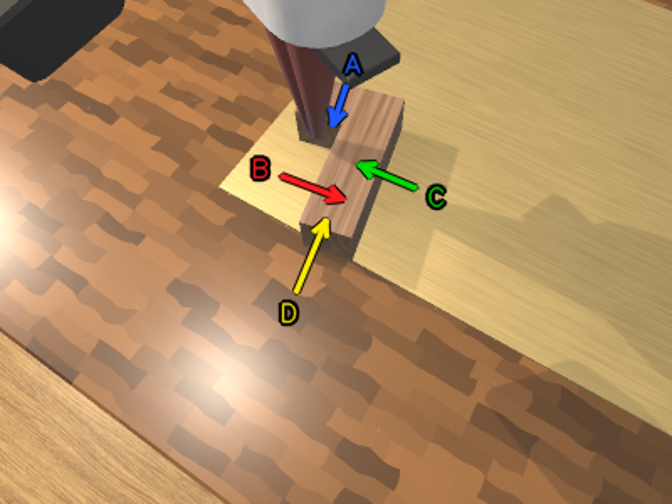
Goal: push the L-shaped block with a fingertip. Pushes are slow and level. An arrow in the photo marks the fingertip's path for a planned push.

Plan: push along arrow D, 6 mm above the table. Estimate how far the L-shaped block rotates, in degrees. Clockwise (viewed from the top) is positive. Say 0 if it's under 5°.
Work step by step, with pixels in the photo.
The push goes from [296, 291] to [325, 221].
In the photo, it goes mostly up.
The center of mass is at [348, 157]. Projected to the push's height, it's at [349, 165].
The push's line passes through the center of mass.
Pushing up, through the center of mass, slides it with almost no turn.
Answer: 0
